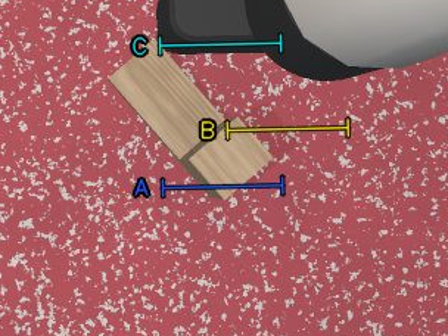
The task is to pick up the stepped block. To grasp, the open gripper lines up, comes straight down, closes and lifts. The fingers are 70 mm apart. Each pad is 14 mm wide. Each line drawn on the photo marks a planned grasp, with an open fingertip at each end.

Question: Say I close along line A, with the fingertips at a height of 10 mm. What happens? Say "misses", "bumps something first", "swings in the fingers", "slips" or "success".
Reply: slips
